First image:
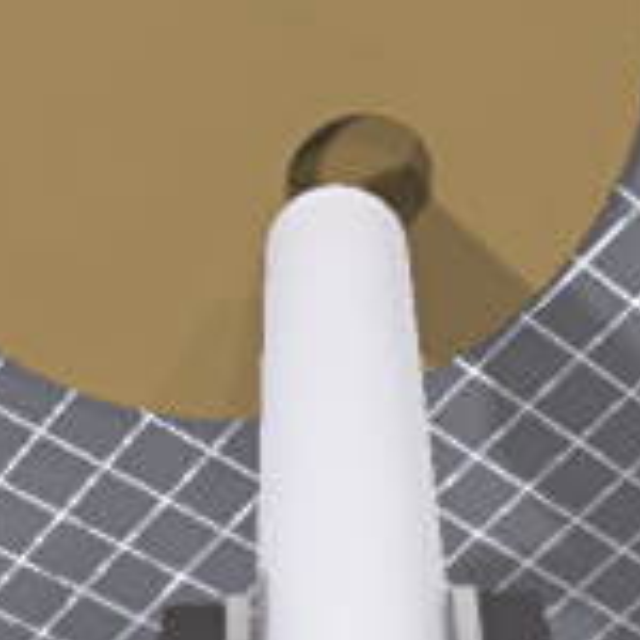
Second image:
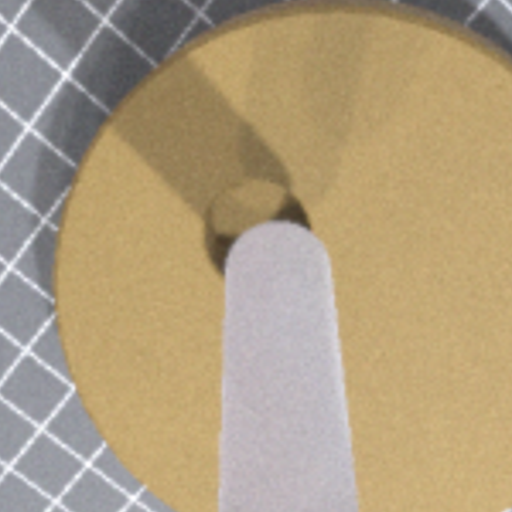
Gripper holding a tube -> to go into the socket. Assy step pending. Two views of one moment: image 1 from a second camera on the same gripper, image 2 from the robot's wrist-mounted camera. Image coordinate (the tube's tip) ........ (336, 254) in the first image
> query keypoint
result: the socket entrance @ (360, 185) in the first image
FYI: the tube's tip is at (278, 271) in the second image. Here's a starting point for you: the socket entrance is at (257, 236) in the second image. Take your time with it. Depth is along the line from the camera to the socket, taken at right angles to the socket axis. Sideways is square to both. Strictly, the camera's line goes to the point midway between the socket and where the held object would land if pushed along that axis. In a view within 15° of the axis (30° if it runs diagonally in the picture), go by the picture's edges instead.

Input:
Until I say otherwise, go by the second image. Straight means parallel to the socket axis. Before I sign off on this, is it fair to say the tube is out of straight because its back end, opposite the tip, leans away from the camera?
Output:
Yes
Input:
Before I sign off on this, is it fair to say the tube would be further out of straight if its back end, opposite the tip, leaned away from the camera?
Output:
Yes
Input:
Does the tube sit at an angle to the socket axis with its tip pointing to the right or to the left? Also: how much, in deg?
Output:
8 degrees left
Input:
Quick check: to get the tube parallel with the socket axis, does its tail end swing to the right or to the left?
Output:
left
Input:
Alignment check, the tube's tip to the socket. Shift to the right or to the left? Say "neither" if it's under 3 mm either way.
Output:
left
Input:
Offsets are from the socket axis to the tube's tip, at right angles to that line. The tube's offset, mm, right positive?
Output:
6.5 mm
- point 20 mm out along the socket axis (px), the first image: (378, 255)
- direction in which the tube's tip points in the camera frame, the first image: [-0.04, -0.63, 0.78]
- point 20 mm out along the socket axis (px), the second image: (247, 262)
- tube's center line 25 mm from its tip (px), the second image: (280, 328)
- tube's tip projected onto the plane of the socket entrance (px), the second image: (287, 243)
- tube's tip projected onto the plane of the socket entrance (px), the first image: (320, 179)
